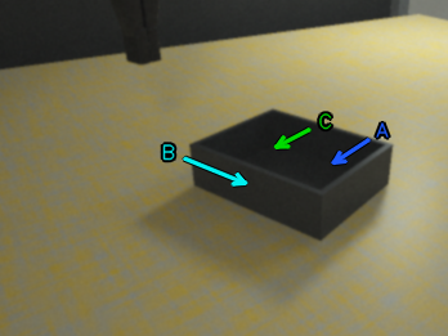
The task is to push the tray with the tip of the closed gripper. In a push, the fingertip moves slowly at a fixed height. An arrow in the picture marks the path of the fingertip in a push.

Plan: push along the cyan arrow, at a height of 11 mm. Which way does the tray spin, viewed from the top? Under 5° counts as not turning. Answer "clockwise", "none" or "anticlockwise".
anticlockwise
